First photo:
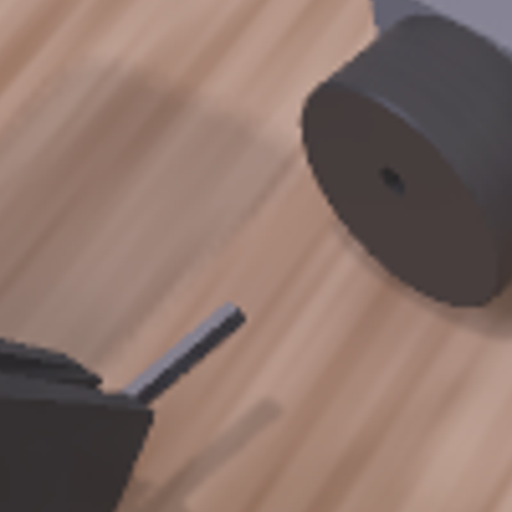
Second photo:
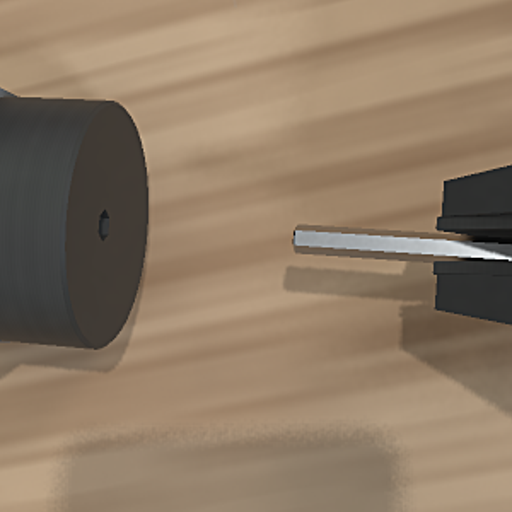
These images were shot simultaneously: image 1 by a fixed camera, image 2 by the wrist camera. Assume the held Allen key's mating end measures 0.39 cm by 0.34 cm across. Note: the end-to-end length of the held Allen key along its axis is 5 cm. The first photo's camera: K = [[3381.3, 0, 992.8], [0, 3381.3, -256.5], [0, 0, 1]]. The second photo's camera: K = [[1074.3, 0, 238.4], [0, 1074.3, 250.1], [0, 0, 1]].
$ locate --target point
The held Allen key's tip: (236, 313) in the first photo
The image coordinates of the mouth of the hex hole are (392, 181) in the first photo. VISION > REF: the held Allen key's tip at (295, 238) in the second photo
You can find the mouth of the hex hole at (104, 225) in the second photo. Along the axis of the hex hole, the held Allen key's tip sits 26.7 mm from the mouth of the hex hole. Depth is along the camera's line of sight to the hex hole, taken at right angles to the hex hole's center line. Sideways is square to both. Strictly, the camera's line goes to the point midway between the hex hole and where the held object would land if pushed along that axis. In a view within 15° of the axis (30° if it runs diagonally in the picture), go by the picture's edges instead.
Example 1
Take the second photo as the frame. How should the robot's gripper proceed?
It's lined up and straight, so slide it straight in.
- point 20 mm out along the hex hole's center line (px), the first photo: (277, 278)
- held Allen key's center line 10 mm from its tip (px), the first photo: (175, 365)
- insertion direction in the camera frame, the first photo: [0.59, -0.51, 0.62]
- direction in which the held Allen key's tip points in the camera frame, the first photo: [0.59, -0.51, 0.62]
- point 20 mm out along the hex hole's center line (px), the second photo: (245, 234)
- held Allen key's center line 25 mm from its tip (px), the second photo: (488, 251)
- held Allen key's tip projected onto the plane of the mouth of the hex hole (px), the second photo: (104, 225)
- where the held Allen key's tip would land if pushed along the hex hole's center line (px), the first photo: (392, 181)
